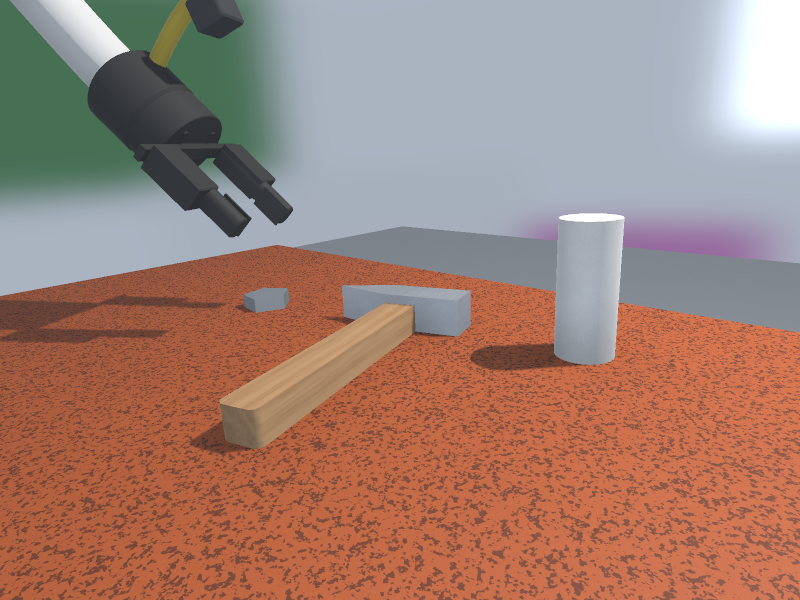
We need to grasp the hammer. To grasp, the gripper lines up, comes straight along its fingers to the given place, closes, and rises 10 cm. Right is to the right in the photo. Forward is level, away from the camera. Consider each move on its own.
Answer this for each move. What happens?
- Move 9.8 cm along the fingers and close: It swings in the fingers, since they grip too far from its center of mass.
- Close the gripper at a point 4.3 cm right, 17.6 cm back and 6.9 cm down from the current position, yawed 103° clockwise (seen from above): It swings in the fingers, since they grip too far from its center of mass.
